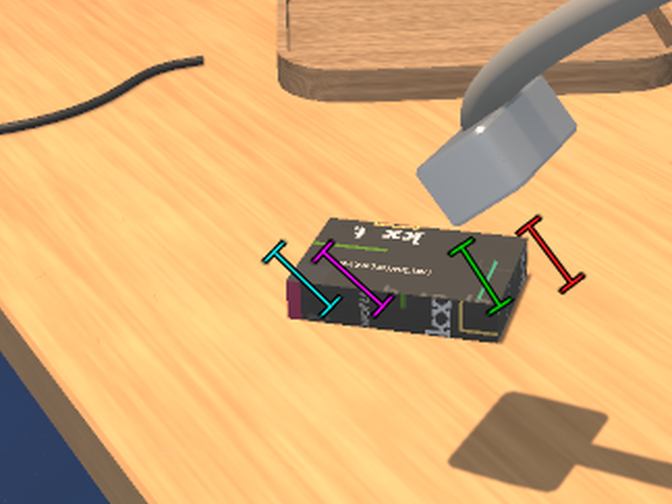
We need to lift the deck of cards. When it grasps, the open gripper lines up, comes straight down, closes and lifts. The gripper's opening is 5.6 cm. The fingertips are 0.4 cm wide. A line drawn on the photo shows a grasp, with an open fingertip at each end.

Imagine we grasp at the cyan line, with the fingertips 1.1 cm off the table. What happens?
A finger catches its edge, and pushes it aside.
